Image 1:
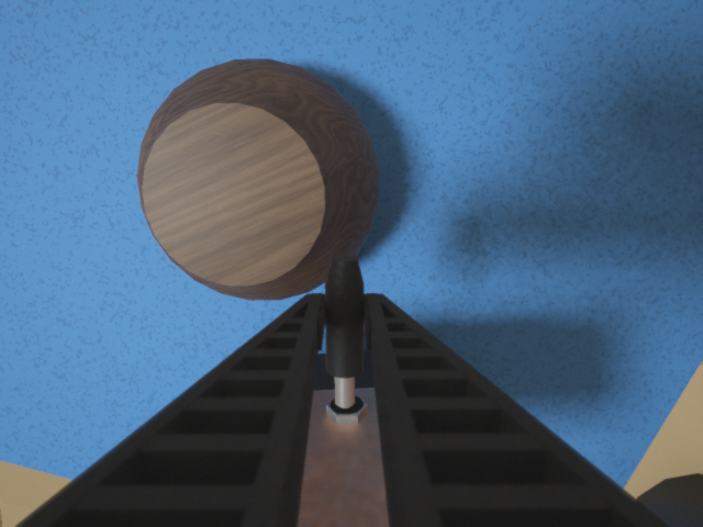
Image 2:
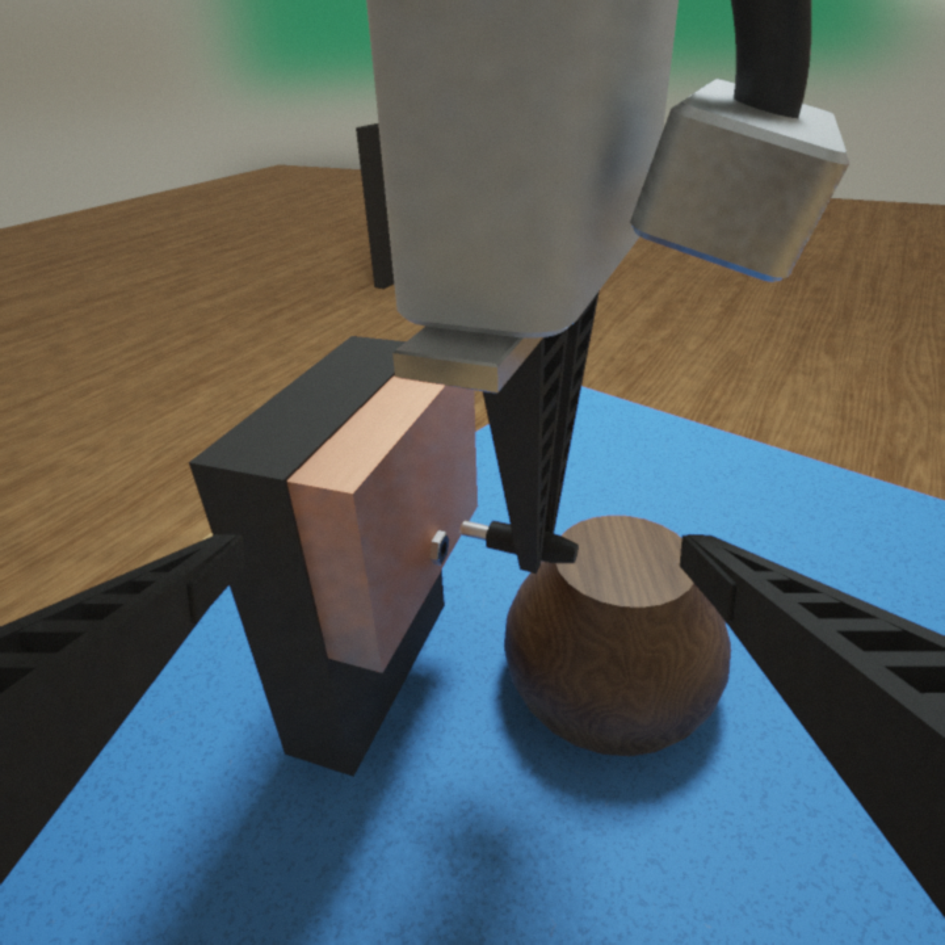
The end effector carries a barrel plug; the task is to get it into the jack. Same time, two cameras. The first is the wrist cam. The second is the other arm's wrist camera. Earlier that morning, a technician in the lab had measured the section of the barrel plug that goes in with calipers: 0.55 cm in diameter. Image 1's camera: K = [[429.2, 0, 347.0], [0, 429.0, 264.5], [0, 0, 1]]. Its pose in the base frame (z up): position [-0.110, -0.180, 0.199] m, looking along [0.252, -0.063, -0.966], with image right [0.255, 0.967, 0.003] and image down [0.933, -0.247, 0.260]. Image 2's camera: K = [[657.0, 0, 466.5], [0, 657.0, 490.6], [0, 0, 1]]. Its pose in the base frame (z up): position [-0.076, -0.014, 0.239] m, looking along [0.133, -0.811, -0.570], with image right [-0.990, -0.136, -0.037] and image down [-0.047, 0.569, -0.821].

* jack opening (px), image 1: [346, 404]
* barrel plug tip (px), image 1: [344, 404]
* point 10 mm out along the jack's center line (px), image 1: [345, 375]
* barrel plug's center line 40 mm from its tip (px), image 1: [344, 265]
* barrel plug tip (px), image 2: [461, 527]
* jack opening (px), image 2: [443, 549]
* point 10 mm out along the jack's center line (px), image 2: [468, 554]
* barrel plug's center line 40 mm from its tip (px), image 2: [570, 552]
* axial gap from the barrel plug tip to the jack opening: 8 mm
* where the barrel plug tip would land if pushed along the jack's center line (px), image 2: [442, 523]
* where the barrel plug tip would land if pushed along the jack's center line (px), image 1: [346, 428]
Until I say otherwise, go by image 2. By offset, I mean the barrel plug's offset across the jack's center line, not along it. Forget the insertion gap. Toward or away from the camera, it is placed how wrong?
Too much toward the camera
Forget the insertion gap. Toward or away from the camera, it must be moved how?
Away from the camera
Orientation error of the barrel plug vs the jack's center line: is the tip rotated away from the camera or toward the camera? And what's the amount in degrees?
away, 2°
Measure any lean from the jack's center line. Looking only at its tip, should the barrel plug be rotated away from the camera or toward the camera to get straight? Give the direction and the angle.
Toward the camera, 2°
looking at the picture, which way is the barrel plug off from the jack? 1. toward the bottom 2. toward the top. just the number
2
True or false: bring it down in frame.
True
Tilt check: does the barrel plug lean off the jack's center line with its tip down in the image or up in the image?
up
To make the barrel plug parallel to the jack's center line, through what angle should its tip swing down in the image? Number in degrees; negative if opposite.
2
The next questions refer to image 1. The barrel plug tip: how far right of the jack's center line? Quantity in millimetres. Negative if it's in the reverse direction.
-1
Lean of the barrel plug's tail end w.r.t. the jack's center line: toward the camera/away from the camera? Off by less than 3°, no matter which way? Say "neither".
neither
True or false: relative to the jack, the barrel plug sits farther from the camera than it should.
False
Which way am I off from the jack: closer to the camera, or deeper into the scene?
Closer to the camera.
